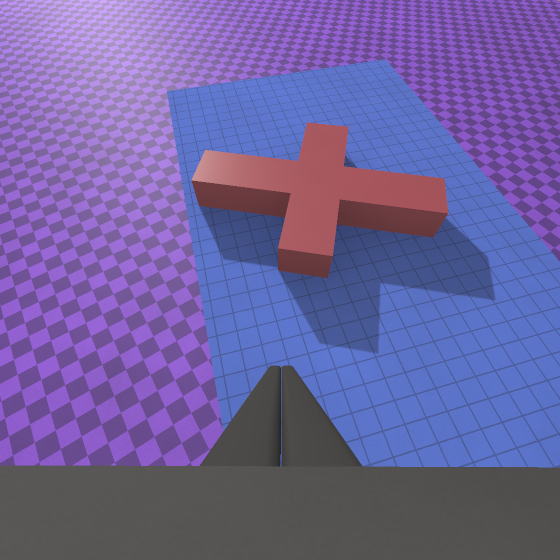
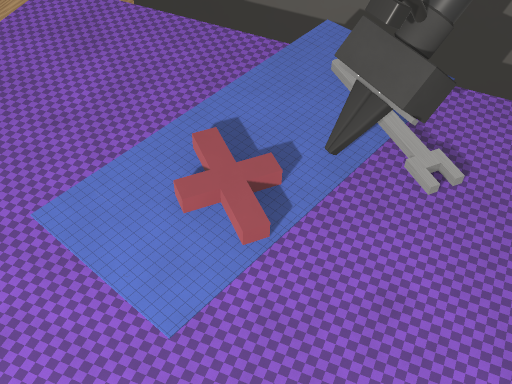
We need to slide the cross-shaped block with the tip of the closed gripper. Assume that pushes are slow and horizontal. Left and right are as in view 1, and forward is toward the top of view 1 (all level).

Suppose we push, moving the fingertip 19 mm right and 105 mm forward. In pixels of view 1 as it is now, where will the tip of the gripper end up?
(312, 204)

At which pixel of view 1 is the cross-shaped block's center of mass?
(316, 192)

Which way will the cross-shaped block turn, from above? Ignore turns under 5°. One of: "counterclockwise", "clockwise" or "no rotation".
no rotation

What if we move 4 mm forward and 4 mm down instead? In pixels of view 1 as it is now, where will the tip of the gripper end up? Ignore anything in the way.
(281, 372)

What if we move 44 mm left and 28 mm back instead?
(171, 449)

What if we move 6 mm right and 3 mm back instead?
(294, 385)
